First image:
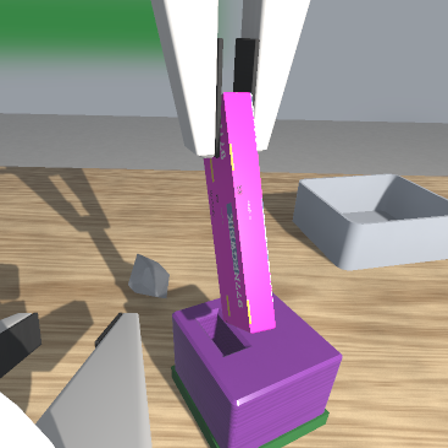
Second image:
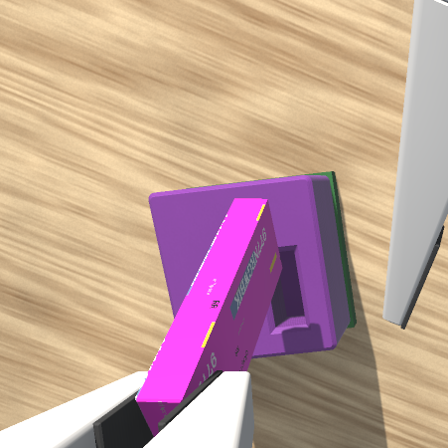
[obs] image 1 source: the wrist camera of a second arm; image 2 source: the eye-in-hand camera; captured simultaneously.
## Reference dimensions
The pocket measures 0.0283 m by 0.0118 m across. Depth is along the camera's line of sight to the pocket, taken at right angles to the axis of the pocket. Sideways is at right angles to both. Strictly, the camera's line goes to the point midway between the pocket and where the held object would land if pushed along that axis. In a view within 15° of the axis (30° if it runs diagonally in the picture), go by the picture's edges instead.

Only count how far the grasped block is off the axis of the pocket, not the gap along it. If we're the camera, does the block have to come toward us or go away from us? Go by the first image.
away from us

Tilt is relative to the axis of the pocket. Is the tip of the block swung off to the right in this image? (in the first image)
Yes.

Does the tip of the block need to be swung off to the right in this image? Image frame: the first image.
No.

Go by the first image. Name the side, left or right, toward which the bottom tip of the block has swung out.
right

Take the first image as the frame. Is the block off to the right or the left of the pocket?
It's off to the right.

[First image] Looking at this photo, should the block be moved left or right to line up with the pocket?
It should be moved left.

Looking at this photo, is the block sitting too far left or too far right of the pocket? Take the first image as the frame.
It's sitting too far right.

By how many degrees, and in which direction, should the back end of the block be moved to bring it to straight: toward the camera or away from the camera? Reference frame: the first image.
27.5°, toward the camera
